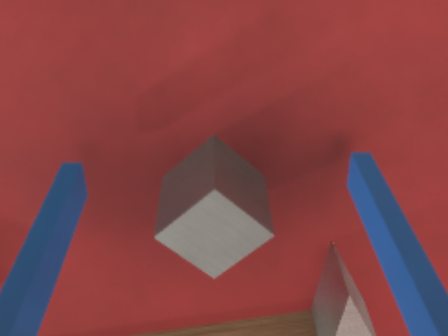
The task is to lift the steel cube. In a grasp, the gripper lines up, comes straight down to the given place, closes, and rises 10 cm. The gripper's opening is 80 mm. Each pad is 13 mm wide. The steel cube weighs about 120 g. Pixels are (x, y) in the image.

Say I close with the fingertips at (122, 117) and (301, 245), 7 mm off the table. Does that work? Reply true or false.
true
